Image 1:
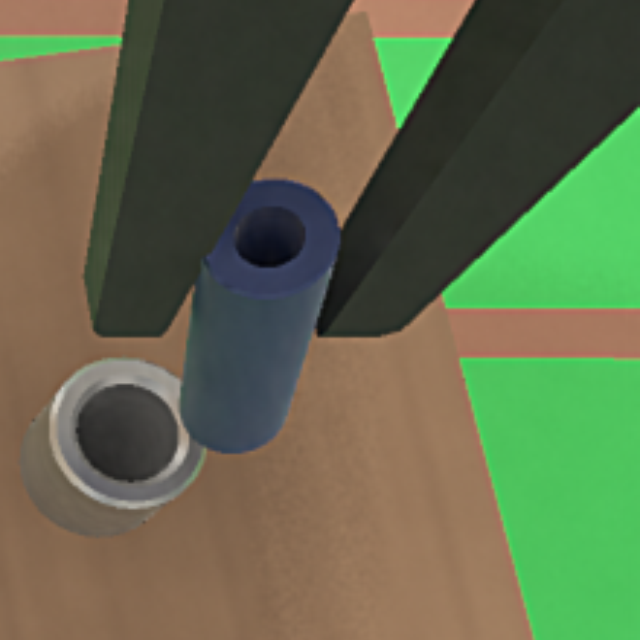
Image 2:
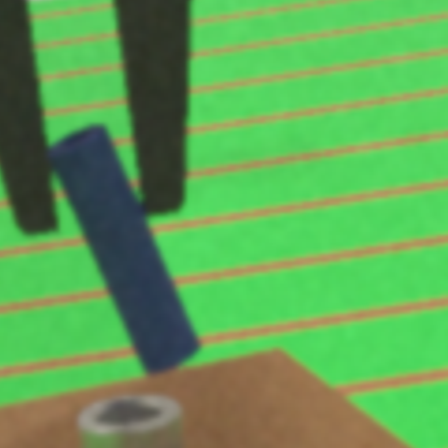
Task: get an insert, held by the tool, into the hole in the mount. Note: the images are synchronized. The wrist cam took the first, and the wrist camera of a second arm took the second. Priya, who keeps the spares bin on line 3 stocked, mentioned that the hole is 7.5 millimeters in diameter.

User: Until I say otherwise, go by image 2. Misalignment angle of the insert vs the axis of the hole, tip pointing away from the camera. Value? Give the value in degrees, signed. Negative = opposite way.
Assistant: 1.0

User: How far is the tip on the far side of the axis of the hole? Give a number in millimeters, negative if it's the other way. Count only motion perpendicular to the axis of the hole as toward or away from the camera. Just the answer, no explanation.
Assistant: 0.8

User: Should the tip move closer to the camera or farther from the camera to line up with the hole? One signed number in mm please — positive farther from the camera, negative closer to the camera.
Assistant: -0.8

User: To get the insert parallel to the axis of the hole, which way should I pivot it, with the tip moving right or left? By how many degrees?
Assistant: 17.5 degrees left

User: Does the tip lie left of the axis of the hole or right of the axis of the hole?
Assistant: Right
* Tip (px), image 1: (233, 405)
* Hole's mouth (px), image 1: (130, 430)
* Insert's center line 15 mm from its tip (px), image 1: (251, 320)
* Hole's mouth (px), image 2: (128, 411)
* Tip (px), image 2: (172, 358)
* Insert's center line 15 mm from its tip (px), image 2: (118, 236)
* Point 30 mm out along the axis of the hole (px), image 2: (100, 141)
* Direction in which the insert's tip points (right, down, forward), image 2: [0.42, 0.79, 0.44]
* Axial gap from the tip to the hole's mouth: 5.2 mm
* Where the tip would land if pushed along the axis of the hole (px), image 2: (176, 403)
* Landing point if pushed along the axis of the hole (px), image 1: (205, 429)
